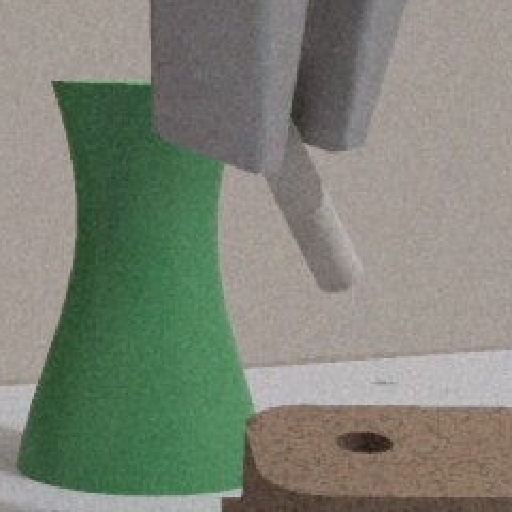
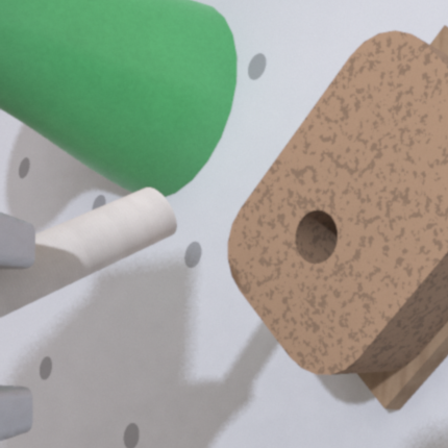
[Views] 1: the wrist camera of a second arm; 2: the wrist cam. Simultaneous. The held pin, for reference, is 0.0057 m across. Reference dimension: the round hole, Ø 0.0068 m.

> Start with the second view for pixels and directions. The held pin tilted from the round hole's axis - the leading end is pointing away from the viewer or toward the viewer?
toward
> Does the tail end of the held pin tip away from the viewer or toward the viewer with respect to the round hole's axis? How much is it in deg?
away, 5.8°
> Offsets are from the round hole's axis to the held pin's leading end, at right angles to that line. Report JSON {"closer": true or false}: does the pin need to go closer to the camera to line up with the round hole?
{"closer": true}
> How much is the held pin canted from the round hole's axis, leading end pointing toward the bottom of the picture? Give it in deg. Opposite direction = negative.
-30.6
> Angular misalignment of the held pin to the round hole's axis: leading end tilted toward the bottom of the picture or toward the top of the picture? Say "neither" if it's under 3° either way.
up
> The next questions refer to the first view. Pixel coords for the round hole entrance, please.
[364, 442]
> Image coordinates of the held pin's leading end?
[340, 277]
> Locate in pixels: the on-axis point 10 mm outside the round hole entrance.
[371, 363]
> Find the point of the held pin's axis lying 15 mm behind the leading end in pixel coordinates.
[291, 176]
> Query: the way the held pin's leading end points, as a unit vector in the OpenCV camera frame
[0.43, 0.72, 0.54]
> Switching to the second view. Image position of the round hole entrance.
[316, 237]
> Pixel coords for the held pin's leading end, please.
[158, 211]
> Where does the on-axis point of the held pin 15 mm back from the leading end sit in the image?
[28, 270]
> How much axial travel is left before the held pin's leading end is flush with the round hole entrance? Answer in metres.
0.019 m
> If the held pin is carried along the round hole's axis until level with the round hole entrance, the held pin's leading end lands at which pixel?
[280, 231]
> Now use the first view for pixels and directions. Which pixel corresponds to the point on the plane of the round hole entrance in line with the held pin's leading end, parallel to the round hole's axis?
[329, 427]
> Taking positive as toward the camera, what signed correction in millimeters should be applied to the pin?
+4 mm
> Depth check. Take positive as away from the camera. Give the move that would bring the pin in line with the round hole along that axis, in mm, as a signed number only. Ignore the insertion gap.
-4
